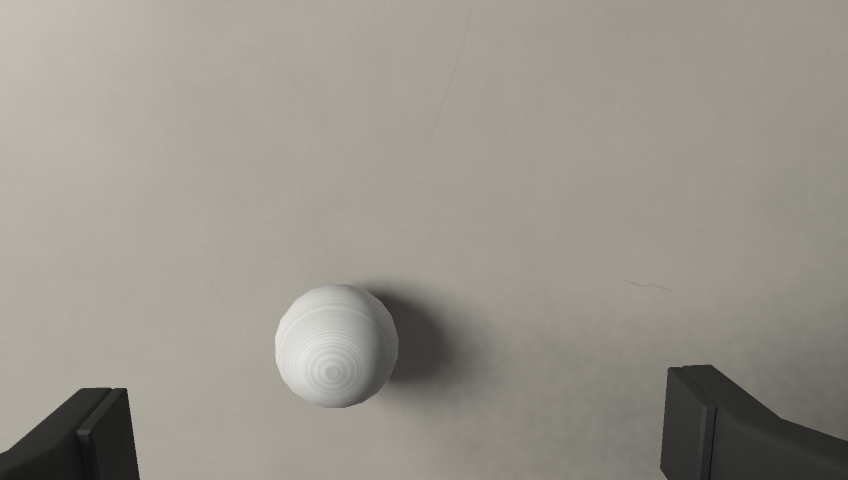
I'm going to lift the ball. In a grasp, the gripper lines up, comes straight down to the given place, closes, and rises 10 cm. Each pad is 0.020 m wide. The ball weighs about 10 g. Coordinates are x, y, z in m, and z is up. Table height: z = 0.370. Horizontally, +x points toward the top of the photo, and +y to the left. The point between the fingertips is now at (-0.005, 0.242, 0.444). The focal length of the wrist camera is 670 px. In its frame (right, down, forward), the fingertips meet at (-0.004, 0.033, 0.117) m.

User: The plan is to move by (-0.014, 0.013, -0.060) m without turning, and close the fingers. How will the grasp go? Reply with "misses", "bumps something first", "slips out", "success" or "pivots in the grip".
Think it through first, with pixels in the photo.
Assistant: Open fingertips: (174, 365) and (523, 352)
Their height above the table: 0.015 m
Way in: clear.
The fingers overlap it by 0.017 m from their tips.
Width at the pads: 0.031 m
Once gripped, the pads press on it head-on.
Weight: about 10 g
Center of mass: (337, 345), 0.004 m horizontally from the middle of where it's gripped
The pads can hold that.
Answer: success
